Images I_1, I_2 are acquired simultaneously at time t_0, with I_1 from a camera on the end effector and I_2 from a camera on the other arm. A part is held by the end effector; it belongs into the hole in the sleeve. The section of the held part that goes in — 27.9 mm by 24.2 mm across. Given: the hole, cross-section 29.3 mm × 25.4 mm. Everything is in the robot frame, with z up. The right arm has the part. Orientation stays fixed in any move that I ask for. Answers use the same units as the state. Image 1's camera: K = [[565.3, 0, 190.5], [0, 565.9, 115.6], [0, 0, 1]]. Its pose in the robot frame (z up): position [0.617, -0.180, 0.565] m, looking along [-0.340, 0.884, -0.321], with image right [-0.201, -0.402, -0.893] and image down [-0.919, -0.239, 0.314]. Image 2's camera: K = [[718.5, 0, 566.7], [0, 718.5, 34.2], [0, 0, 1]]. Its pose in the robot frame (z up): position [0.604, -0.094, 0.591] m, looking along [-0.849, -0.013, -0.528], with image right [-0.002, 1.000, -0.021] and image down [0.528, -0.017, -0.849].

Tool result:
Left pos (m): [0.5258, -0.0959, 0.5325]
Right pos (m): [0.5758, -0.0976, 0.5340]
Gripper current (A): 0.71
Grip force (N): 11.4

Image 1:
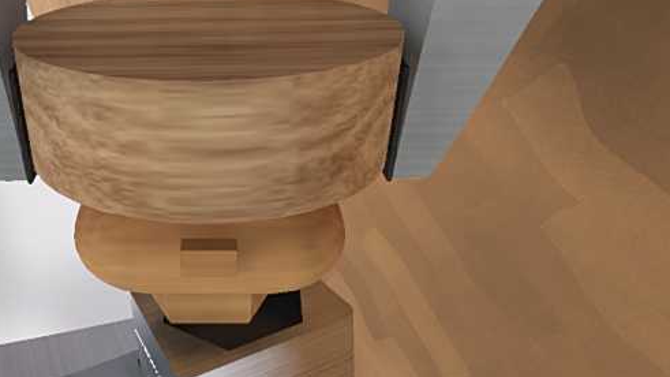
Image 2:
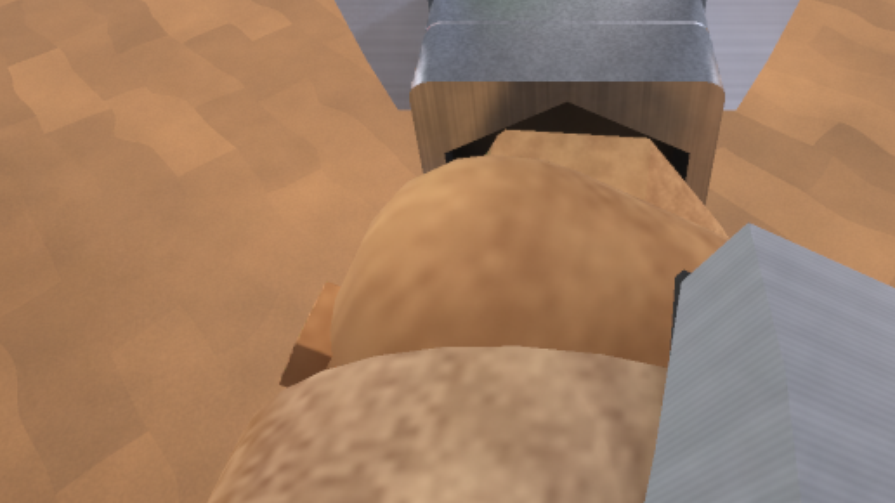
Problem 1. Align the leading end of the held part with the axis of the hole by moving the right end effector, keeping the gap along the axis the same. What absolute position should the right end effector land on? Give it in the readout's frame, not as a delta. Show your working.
Now at [0.5758, -0.0976, 0.5340]
Move by [-0.0004, -0.0020, -0.0038]
x: 0.5758 - 0.0004 = 0.5754
y: -0.0976 - 0.0020 = -0.0996
z: 0.5340 - 0.0038 = 0.5302
So: [0.5754, -0.0996, 0.5302]
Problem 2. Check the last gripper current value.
0.71 A
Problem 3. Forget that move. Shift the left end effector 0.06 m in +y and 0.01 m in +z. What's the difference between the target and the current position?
[0.0000, 0.0600, 0.0100]
